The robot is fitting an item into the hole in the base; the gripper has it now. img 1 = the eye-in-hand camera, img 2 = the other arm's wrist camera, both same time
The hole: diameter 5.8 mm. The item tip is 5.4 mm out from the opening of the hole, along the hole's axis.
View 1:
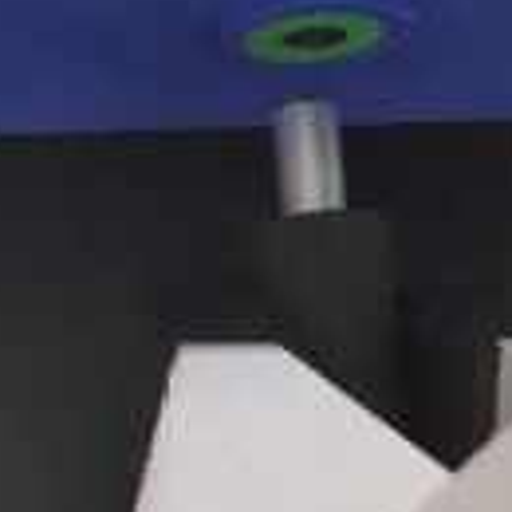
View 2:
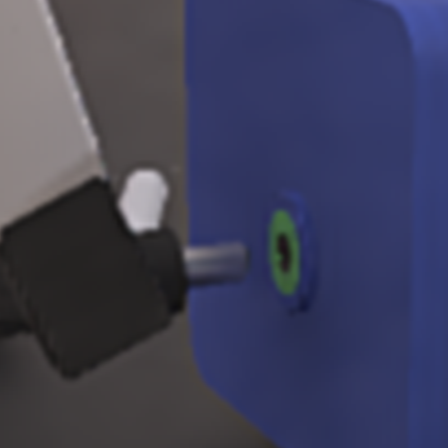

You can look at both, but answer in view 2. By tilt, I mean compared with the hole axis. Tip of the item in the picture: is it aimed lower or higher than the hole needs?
higher
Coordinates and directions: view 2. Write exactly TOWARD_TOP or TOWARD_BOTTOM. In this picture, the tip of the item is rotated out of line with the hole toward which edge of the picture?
TOWARD_TOP
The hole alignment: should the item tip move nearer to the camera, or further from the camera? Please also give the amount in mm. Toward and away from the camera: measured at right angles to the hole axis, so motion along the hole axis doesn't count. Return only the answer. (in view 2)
1.2 mm nearer
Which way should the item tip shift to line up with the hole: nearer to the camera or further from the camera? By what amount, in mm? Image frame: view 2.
1.2 mm nearer
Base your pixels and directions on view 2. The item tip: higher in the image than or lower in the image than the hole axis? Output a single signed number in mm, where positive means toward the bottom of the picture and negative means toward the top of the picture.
0.6
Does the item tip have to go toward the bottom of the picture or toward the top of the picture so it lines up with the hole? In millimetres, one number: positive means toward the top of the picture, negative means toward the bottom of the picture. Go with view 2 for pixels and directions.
0.6
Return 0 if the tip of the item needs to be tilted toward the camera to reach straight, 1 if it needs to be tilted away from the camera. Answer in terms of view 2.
0
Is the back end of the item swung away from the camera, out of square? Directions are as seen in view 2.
No
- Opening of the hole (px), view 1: (312, 38)
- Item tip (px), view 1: (303, 102)
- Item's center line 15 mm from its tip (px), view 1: (319, 273)
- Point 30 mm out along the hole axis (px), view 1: (334, 381)
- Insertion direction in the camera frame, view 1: [-0.03, -0.99, 0.14]
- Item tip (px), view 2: (246, 261)
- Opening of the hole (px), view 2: (284, 253)
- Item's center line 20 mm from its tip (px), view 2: (110, 278)
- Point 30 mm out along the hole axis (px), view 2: (77, 272)
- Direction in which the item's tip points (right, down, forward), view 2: [0.91, -0.18, 0.38]
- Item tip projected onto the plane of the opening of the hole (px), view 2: (282, 257)
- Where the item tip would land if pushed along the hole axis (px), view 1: (299, 42)
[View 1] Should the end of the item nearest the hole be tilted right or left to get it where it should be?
right
